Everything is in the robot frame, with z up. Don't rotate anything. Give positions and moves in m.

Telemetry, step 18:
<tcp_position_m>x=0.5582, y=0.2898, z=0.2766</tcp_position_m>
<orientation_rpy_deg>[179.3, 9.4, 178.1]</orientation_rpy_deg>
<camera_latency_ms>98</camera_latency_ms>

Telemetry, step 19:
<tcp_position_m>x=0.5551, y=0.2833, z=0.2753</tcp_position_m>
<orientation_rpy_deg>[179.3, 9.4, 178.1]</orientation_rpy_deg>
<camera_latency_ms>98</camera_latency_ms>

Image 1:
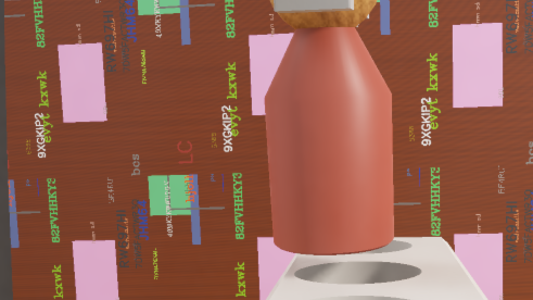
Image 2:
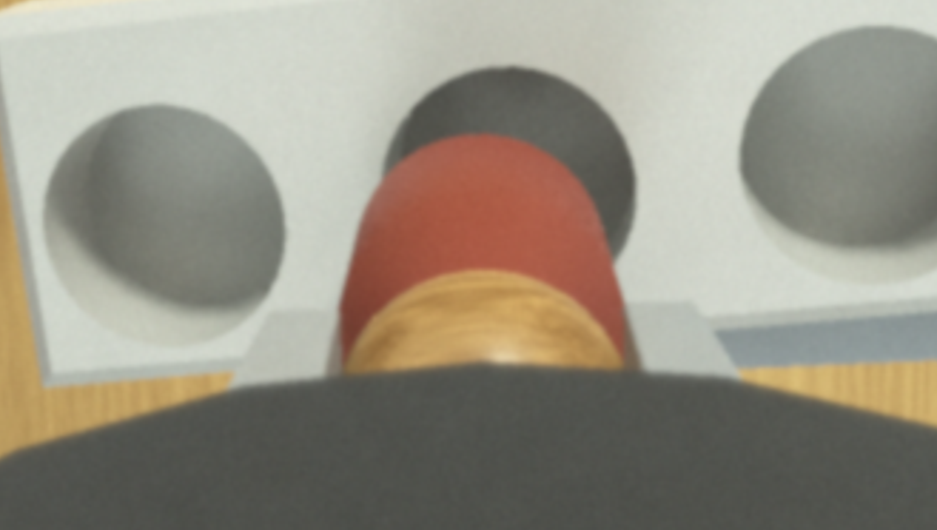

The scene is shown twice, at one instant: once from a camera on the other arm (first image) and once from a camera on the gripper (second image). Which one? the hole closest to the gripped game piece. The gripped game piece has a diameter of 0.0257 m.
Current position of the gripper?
x=0.5551, y=0.2833, z=0.2753
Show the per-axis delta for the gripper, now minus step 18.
x=-0.0031, y=-0.0065, z=-0.0013
